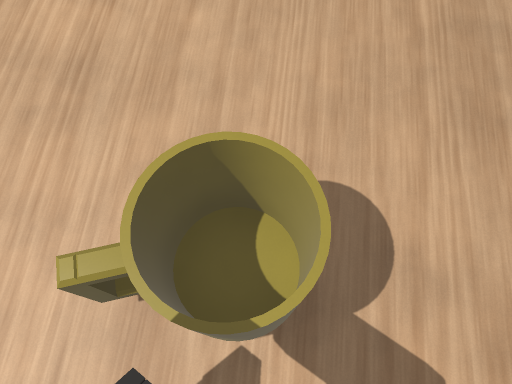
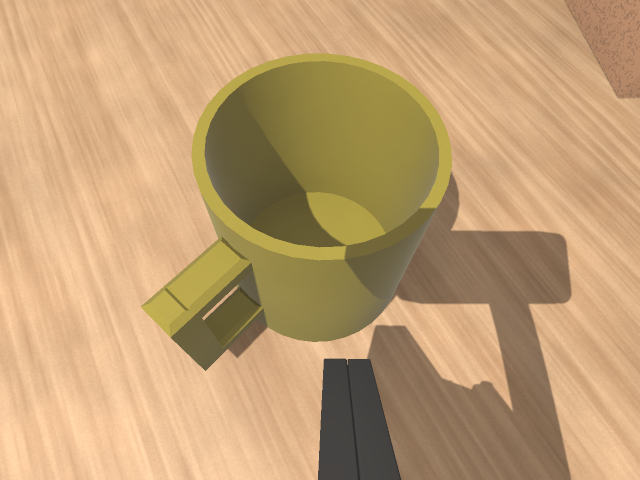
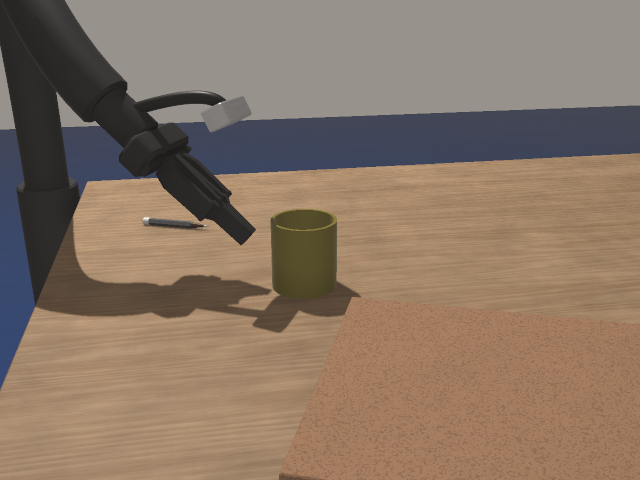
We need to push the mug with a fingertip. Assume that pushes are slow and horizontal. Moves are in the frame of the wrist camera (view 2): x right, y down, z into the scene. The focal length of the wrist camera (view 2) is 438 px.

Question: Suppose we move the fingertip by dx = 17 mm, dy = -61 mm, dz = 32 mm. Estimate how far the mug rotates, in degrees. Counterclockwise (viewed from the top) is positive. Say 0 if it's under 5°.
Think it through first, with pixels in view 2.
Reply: The push goes from (345, 392) to (389, 179).
In view 2, it goes mostly up.
The center of mass is at (307, 232). Projected to the push's height, it's at (307, 205).
The push's line passes right of the center of mass.
Pushing up, right of the center of mass, turns it counterclockwise.
Answer: 48

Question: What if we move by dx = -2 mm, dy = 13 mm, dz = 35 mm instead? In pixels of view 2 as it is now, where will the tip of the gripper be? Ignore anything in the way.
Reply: (333, 396)

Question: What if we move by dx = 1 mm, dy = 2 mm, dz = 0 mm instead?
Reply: (347, 398)
